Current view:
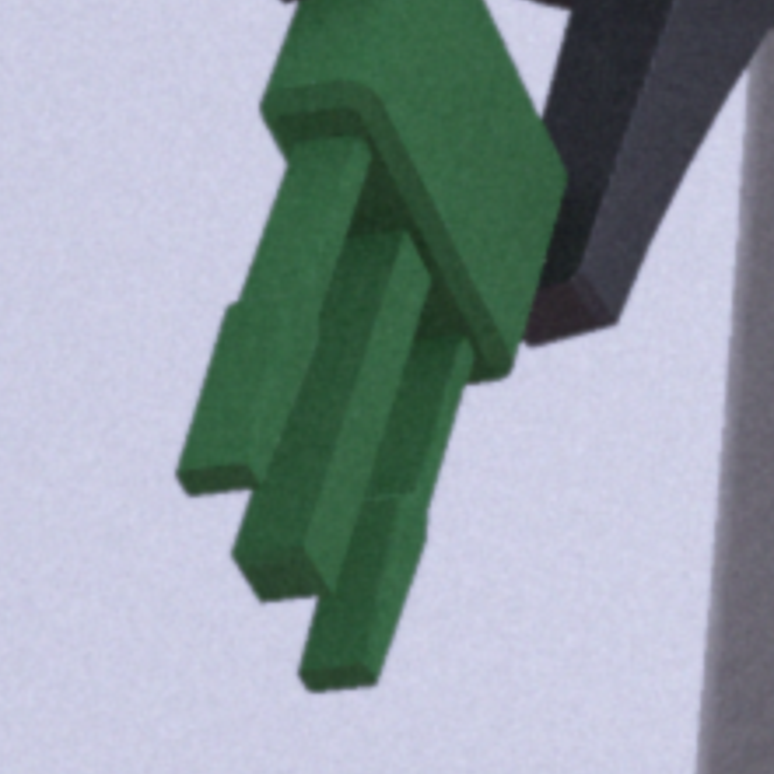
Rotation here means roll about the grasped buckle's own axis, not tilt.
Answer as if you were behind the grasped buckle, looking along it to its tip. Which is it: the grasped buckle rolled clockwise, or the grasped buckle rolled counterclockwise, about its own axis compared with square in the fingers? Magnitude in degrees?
Counterclockwise, 9°
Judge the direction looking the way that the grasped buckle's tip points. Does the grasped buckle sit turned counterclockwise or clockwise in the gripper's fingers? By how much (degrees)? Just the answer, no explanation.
Counterclockwise, 9°
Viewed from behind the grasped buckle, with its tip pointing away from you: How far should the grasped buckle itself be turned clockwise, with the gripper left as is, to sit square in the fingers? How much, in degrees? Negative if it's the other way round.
9
